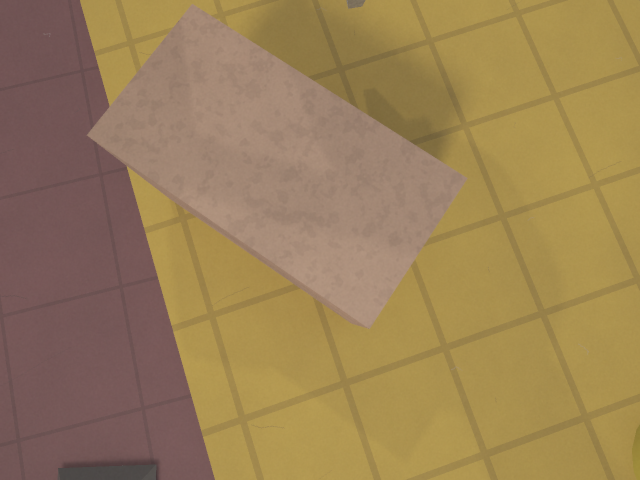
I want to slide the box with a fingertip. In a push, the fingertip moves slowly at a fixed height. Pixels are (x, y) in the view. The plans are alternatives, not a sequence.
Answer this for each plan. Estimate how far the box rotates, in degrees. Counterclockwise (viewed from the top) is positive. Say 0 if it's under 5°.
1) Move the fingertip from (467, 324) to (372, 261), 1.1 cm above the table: 0
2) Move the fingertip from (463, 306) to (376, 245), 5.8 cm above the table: 0
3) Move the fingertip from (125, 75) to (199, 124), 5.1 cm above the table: 0
